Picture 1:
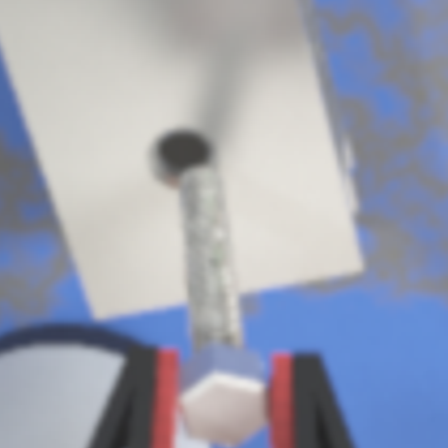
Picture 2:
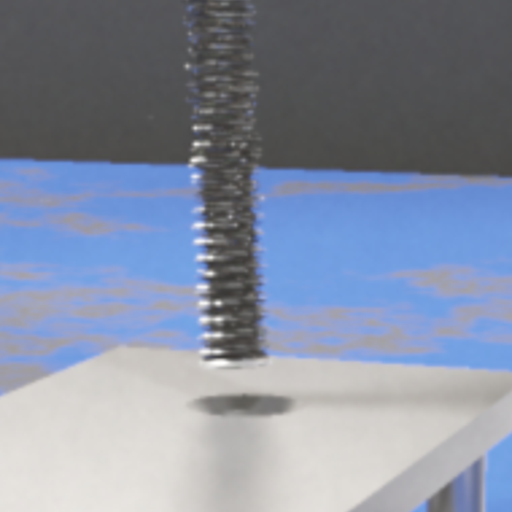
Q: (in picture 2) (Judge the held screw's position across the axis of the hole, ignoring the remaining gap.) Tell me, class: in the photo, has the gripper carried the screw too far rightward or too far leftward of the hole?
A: It has carried it too far leftward.
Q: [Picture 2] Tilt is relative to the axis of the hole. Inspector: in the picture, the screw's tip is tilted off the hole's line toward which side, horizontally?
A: Right
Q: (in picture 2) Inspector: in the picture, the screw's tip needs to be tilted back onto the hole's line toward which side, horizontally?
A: Left
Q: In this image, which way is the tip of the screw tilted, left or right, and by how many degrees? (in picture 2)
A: Right, 3 degrees
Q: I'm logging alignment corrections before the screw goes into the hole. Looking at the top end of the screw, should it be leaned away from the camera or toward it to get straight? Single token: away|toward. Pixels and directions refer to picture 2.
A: toward
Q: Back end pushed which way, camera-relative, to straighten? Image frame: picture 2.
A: Toward the camera.
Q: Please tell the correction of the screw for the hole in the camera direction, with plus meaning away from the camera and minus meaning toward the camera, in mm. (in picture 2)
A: -3 mm
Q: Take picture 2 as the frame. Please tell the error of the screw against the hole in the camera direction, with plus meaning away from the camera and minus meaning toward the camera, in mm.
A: +3 mm
